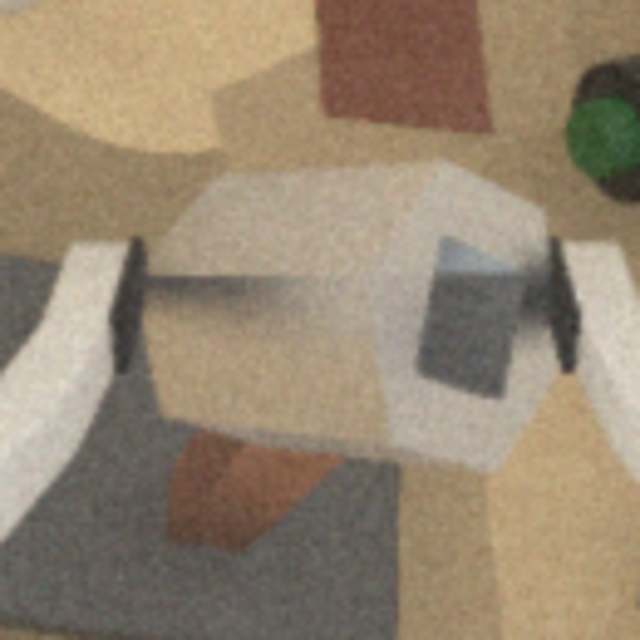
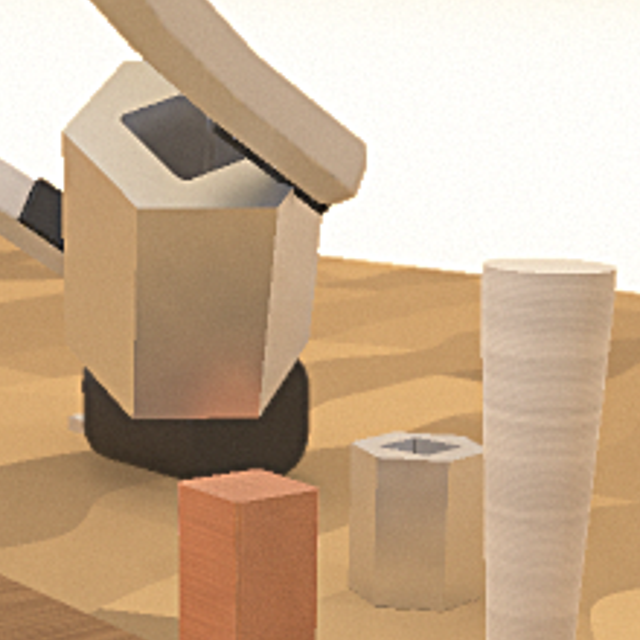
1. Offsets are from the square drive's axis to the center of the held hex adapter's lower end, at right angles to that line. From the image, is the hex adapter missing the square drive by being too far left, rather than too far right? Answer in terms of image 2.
Yes
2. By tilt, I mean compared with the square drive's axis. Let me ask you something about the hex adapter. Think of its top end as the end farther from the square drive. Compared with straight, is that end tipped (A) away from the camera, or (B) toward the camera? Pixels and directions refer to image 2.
B
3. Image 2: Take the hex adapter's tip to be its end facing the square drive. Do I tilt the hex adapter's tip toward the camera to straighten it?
Yes.
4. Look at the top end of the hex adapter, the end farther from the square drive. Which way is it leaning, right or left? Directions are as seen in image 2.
Right
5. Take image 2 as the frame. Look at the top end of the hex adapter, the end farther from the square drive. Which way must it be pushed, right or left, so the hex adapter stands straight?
Left
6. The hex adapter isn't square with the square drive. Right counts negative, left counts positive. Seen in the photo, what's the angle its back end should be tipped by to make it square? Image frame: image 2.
3°
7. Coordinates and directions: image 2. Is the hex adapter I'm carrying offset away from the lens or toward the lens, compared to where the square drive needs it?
It's offset away from the lens.
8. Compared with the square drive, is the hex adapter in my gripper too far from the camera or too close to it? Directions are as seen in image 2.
It's too far from the camera.
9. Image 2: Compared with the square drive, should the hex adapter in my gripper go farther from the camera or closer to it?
It should go closer to the camera.
